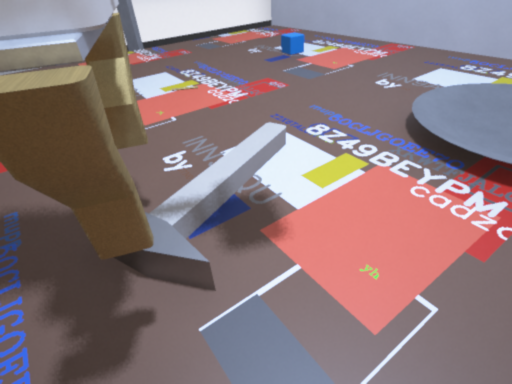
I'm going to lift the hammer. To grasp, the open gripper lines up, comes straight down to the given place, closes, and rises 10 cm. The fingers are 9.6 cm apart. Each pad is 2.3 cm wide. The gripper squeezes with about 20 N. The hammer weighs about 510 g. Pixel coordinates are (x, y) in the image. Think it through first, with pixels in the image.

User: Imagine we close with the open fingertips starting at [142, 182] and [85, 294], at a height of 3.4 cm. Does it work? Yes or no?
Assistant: Way in: clear.
Between the pads: nothing. They close 0.7 cm short of it.
Answer: No
